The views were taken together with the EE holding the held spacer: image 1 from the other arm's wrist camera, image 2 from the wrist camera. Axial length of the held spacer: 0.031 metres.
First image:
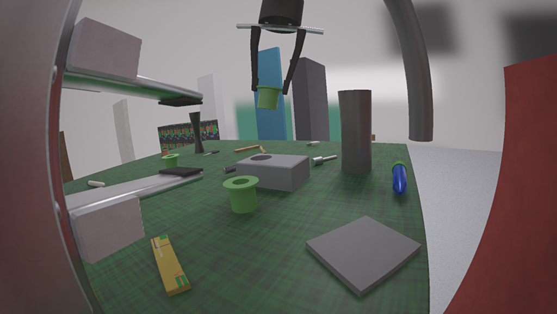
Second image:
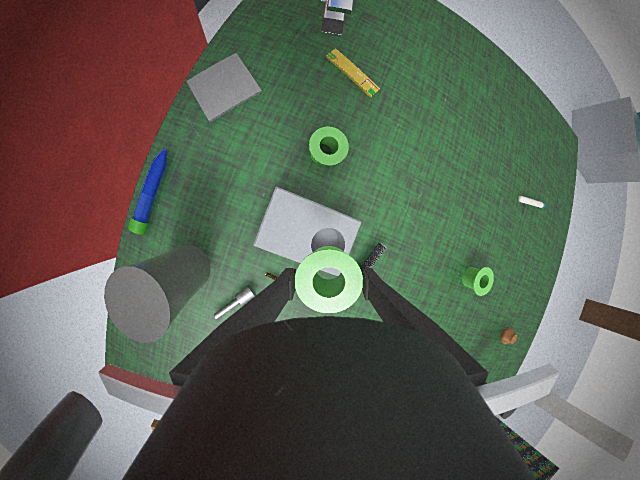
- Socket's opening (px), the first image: [261, 157]
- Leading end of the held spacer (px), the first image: [267, 108]
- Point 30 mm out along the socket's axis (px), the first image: [259, 137]
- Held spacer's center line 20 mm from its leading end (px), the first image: [268, 95]
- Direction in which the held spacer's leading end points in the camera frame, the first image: [-0.14, 0.98, 0.18]
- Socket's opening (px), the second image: [328, 245]
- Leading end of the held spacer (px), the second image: [328, 266]
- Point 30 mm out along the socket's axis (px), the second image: [335, 249]
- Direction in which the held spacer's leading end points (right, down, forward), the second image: [0.00, -0.16, 0.99]
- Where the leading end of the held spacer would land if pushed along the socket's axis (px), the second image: [313, 251]
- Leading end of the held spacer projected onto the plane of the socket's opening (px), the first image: [271, 156]
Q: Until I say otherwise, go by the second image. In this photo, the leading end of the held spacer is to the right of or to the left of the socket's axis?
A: Left
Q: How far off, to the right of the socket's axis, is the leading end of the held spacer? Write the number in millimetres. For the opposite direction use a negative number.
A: -14.4
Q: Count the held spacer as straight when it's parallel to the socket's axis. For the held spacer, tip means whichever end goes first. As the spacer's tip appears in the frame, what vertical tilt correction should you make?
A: Tip tilted down
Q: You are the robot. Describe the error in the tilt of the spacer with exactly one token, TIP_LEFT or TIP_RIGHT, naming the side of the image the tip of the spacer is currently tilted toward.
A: TIP_RIGHT
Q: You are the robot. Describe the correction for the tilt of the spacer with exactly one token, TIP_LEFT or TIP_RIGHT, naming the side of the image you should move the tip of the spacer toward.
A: TIP_LEFT
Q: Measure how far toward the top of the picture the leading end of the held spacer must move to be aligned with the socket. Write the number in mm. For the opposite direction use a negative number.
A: 5.2
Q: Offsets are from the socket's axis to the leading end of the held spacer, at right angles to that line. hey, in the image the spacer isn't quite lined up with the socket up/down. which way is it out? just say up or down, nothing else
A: down
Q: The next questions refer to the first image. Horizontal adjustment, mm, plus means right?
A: -15.2 mm
